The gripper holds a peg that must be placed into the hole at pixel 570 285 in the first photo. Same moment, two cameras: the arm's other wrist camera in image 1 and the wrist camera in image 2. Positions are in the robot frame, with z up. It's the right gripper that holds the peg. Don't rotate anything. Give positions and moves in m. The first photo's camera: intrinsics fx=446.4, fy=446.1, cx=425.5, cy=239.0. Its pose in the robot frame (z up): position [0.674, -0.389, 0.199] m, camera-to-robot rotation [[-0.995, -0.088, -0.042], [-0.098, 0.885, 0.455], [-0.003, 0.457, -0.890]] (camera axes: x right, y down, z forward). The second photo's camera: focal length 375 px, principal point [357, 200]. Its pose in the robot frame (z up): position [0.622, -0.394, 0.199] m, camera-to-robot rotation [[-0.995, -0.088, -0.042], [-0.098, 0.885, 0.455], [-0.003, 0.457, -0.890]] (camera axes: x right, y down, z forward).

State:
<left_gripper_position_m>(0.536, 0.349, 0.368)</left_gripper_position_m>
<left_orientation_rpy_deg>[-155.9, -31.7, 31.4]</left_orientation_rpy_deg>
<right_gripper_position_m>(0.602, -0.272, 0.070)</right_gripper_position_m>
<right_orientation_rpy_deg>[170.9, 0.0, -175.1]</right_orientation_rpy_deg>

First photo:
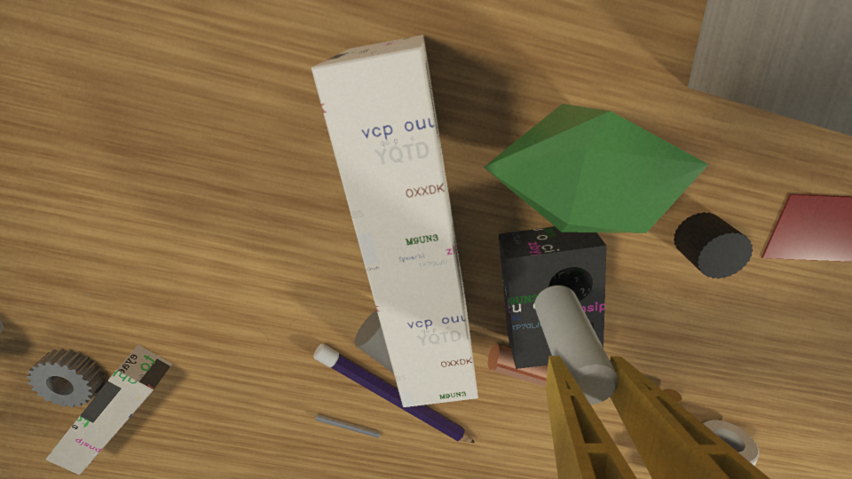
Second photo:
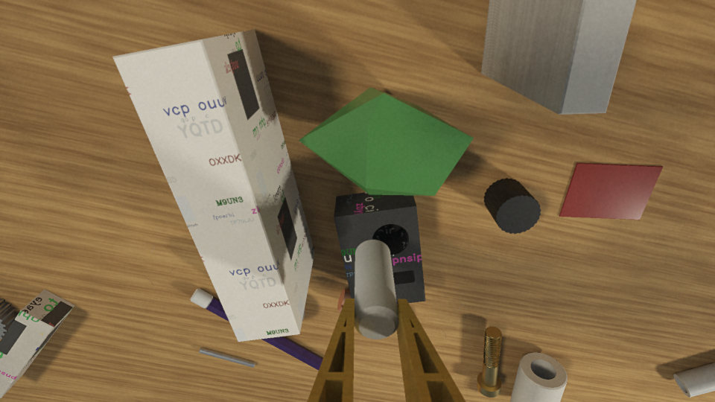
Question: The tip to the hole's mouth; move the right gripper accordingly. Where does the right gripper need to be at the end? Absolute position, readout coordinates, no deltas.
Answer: (0.591, -0.273, 0.058)
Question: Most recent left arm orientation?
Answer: [-155.9, -31.7, 31.4]
